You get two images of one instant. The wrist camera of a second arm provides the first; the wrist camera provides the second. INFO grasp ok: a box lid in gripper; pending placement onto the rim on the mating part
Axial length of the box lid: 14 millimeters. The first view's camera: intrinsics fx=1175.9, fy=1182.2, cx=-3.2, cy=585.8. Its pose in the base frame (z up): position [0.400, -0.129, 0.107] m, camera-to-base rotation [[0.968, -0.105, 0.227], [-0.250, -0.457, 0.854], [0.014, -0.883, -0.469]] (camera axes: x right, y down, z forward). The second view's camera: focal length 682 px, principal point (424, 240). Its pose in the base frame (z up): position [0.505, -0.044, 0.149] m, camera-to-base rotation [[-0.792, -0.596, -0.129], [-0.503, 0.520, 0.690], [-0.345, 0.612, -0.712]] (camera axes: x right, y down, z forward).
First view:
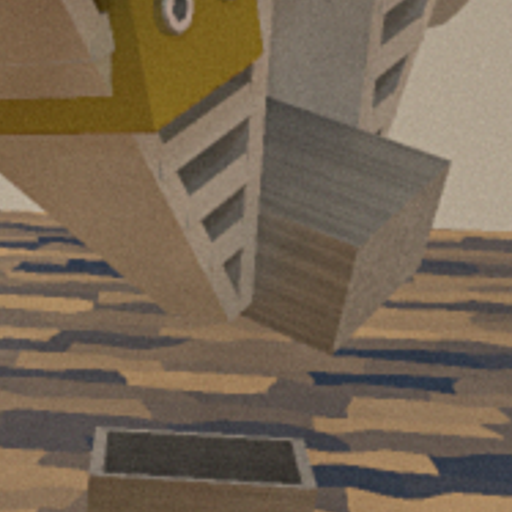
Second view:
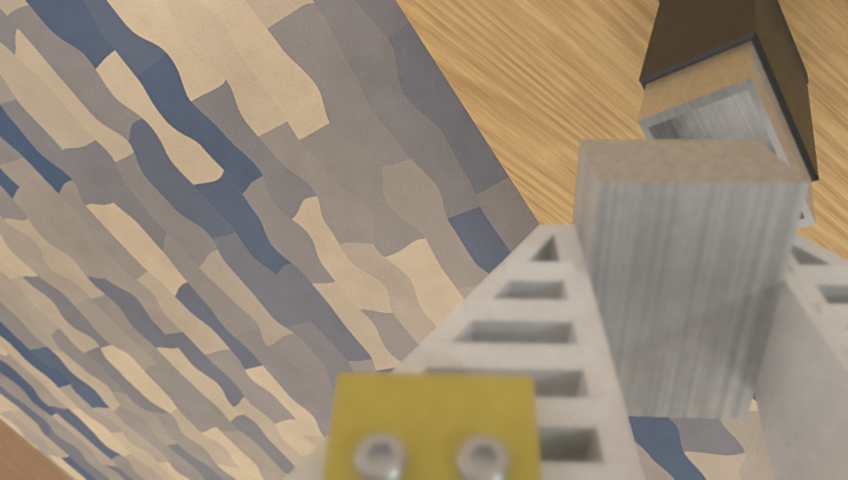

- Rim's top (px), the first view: (200, 456)
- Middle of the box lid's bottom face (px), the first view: (257, 262)
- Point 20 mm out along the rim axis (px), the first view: (216, 298)
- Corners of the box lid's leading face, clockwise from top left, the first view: (99, 254), (196, 181), (418, 269), (330, 358)
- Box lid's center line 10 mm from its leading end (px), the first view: (271, 188)
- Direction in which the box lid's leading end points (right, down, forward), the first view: [0.01, 0.65, 0.76]
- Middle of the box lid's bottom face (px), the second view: (650, 252)
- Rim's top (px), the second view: (726, 172)
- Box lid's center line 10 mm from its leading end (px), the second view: (669, 291)
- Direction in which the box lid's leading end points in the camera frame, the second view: [0.06, -0.46, 0.89]
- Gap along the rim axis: 22.8 mm
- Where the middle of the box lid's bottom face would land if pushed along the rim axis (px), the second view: (665, 163)
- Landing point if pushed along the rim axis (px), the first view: (237, 437)
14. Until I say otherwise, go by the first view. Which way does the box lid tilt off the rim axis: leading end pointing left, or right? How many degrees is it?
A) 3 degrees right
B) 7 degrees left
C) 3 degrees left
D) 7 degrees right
C
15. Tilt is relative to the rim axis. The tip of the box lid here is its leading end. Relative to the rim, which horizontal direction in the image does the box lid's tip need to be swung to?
Right
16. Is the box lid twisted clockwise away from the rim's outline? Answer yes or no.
Yes
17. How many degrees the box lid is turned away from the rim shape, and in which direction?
32° clockwise
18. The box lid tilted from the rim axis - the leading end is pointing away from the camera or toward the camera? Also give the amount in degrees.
Away, 21 degrees
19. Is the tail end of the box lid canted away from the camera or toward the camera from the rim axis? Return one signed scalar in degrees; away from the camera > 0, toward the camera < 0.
-21
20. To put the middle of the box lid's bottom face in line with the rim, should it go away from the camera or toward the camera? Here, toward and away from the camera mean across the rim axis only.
Toward
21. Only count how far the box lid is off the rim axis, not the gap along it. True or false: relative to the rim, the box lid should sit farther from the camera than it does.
False
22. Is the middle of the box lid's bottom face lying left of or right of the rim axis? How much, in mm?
Right, 4.5 mm
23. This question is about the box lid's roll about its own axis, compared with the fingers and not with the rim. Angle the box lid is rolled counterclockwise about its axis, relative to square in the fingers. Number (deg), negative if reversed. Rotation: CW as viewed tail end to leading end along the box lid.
0
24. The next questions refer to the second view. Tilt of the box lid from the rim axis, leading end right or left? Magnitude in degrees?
Left, 18 degrees
